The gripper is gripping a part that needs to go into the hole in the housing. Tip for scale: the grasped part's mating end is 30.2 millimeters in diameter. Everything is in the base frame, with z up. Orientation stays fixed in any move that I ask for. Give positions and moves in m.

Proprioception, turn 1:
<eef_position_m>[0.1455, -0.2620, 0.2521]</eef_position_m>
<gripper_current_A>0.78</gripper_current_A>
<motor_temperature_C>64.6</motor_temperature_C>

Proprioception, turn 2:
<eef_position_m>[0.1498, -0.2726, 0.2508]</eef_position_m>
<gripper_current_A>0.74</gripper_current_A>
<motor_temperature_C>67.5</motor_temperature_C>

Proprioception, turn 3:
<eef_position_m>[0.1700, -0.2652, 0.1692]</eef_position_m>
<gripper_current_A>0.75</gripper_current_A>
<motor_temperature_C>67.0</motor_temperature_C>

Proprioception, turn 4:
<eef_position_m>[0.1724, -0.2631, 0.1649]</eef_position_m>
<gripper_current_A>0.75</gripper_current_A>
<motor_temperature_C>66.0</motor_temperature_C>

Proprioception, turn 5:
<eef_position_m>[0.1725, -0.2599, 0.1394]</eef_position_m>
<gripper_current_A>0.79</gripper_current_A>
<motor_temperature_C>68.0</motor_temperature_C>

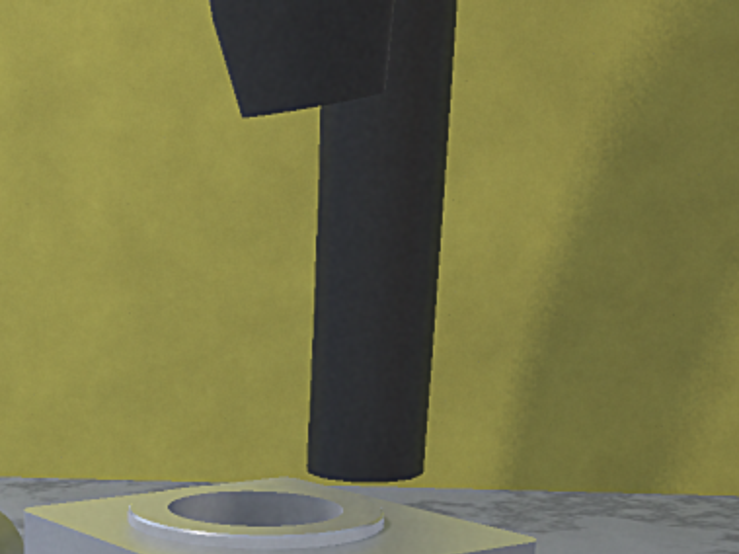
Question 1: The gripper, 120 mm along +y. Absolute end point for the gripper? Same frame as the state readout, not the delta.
[0.1725, -0.1399, 0.1394]
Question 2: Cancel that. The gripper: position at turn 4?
[0.1724, -0.2631, 0.1649]
